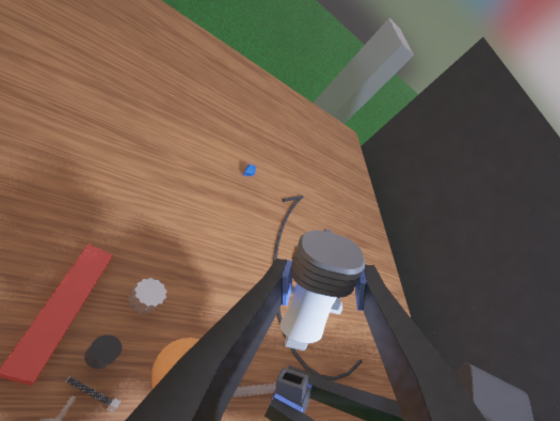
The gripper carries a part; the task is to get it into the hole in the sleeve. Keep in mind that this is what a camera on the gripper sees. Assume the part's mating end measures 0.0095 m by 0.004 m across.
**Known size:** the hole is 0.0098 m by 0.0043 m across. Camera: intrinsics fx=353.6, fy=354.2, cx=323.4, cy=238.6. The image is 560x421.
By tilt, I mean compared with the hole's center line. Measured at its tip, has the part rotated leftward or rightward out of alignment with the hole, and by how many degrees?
Leftward, 12°
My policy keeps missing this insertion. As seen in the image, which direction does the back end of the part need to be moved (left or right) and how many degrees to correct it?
Left, 12 degrees
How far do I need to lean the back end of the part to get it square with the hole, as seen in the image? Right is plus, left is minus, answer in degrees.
-12°
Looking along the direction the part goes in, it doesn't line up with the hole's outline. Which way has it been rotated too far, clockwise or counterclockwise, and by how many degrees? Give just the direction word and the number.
counterclockwise 18
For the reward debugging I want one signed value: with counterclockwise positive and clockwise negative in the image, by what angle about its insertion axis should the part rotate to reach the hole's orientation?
-18°
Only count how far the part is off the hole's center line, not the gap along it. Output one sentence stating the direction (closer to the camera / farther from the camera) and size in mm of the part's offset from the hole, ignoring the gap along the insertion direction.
The part is 5.6 mm closer to the camera.
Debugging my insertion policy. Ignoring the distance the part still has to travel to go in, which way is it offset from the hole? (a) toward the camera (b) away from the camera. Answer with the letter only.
a
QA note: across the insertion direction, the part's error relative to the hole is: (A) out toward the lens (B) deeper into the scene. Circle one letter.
A
